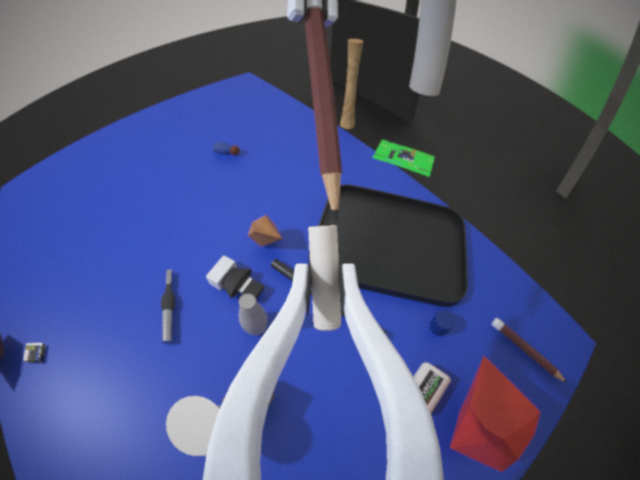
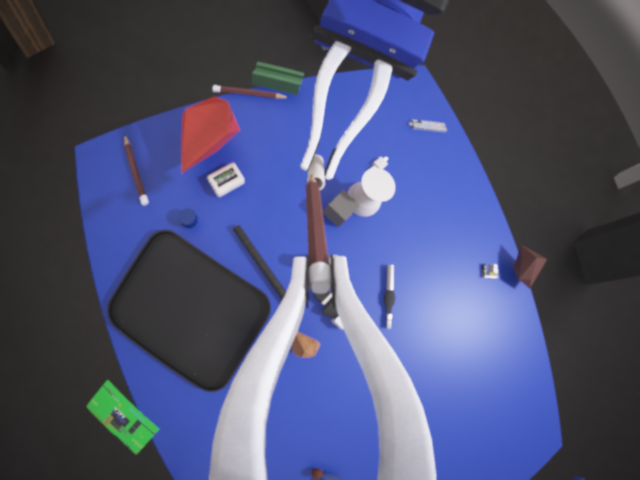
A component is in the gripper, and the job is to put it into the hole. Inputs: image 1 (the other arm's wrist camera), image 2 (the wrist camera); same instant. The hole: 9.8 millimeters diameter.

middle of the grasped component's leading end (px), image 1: (335, 221)
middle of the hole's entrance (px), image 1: (322, 226)
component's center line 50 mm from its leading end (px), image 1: (324, 106)
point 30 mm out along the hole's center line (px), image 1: (318, 158)
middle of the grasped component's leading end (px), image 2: (311, 175)
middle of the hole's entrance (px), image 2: (316, 183)
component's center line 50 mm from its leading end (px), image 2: (314, 210)
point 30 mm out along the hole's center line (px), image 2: (316, 203)
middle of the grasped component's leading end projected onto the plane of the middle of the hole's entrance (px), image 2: (311, 174)
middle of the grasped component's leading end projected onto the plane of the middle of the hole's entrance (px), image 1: (336, 225)
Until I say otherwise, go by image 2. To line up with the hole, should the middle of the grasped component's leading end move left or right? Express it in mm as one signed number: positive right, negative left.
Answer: 3.3
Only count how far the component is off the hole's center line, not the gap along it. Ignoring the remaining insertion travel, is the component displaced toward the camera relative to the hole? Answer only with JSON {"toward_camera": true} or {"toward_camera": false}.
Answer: {"toward_camera": true}
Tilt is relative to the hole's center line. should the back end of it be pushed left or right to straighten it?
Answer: left
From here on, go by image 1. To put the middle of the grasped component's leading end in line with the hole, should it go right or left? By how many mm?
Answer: left, 5.7 mm
